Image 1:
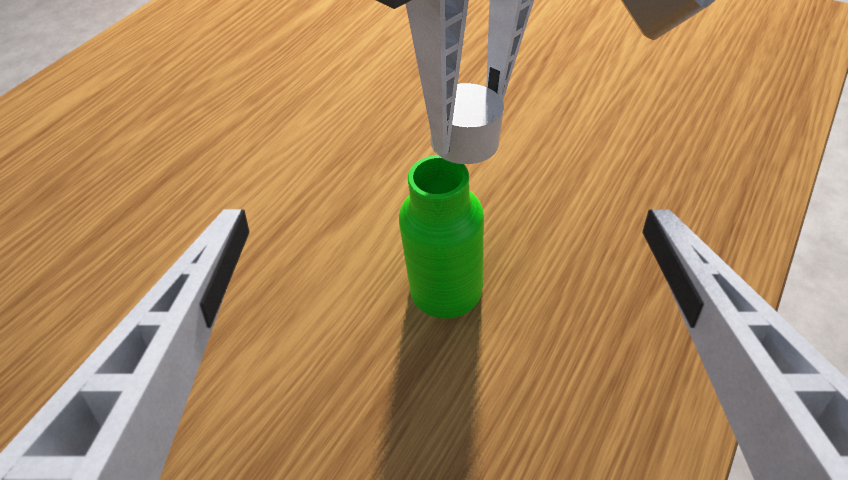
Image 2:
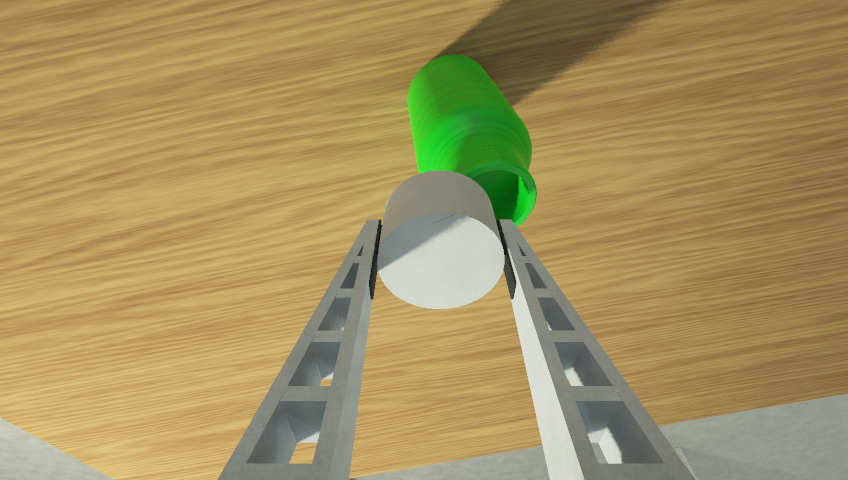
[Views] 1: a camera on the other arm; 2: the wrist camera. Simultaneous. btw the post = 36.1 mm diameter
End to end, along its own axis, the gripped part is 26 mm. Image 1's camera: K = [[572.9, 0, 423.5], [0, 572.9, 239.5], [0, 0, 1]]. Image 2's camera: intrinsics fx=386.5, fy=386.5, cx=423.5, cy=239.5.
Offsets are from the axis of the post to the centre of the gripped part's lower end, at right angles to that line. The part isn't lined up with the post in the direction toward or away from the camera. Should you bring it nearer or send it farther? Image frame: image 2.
Farther
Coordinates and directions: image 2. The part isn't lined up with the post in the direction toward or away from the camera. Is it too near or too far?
Too near
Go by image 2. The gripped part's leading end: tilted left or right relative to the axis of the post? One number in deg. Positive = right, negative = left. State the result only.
4
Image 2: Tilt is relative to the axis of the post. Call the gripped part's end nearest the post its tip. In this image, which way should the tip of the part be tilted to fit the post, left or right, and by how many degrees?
Left, 4 degrees
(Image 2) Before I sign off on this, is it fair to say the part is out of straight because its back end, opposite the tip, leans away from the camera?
No
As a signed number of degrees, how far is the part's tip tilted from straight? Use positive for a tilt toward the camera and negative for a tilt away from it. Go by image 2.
-3°
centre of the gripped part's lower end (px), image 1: (464, 141)
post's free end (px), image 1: (438, 175)
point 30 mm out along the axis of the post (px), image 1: (435, 136)
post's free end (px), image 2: (492, 203)
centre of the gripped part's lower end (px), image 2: (438, 218)
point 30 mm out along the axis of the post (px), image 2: (512, 252)
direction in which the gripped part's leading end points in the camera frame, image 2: [0.00, -0.61, 0.80]
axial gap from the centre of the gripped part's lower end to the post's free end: 10 mm
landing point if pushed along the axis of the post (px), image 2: (435, 203)
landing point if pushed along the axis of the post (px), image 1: (464, 154)
